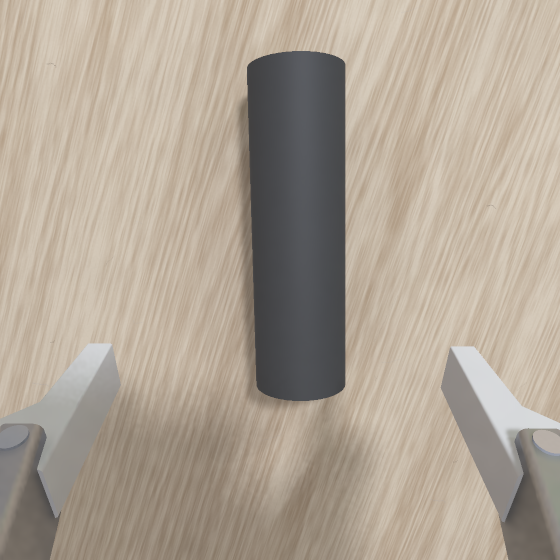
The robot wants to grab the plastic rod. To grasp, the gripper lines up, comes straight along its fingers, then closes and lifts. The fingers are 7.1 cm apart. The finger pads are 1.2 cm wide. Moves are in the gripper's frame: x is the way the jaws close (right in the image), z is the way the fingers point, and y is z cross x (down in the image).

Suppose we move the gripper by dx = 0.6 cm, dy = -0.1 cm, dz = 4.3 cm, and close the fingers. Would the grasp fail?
Yes

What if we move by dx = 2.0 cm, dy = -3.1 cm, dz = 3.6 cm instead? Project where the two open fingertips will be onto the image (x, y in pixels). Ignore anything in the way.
(221, 179) and (500, 182)

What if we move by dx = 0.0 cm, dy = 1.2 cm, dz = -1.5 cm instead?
(103, 461) and (457, 464)

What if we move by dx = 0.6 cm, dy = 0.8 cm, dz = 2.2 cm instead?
(171, 335) and (436, 337)

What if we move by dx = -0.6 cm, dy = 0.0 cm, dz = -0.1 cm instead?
(88, 368) and (419, 370)

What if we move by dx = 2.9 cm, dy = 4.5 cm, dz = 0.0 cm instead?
(256, 501) and (526, 503)
